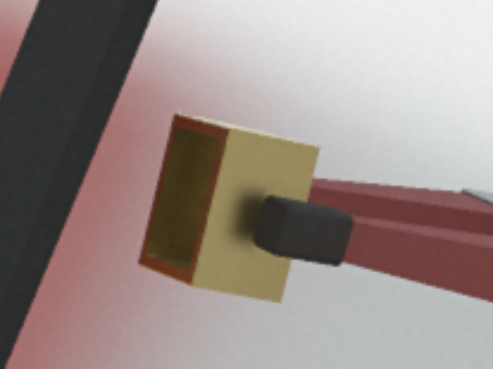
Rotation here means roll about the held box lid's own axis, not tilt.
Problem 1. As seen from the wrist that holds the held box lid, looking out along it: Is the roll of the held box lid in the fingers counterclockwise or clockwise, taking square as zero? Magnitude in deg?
5° clockwise
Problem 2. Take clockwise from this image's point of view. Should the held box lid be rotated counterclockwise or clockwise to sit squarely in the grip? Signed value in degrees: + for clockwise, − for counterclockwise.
5
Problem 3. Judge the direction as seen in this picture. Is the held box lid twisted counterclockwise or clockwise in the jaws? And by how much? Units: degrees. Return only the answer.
5° counterclockwise
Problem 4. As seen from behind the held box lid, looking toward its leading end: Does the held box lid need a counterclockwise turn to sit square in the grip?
Yes
